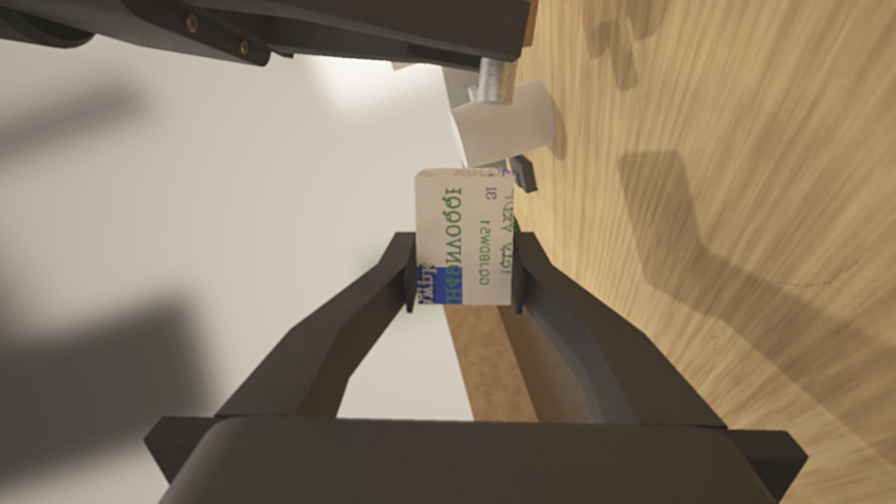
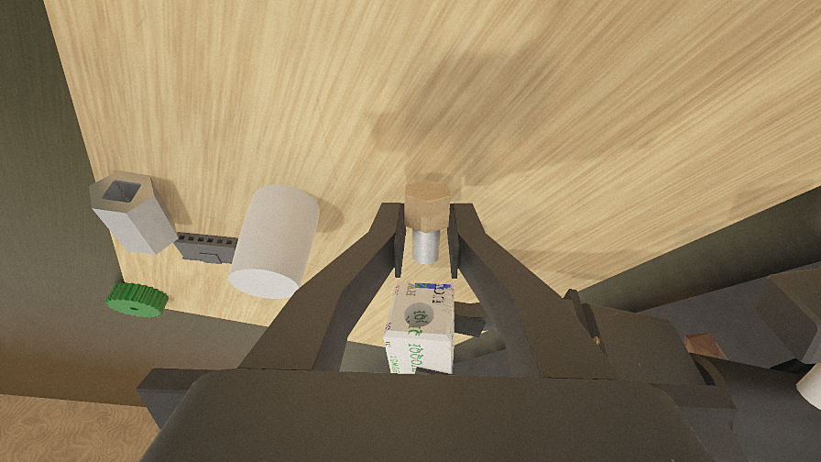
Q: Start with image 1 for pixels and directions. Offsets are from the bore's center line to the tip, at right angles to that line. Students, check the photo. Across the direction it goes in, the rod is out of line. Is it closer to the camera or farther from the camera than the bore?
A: Closer

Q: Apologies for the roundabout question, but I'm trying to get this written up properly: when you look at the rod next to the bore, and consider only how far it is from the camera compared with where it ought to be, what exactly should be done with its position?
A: Move it farther from the camera

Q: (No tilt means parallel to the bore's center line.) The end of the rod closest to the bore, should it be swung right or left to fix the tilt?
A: It should be swung right.

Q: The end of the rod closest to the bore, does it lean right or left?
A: It leans left.

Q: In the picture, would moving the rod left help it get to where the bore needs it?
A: Yes

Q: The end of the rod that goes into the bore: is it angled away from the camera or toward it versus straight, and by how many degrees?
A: Away from the camera, 4°

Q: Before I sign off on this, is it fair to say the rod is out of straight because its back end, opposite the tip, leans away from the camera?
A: No
